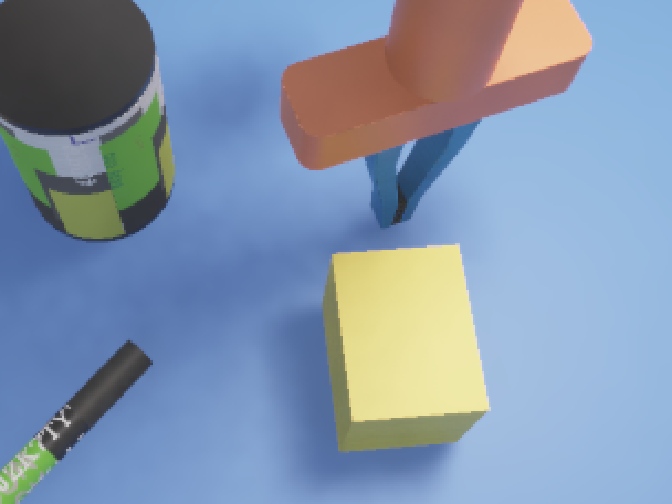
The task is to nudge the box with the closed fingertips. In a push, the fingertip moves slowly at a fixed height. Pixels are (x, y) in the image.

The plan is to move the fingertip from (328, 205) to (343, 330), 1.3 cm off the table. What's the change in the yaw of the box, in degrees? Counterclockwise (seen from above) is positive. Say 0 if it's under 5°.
19
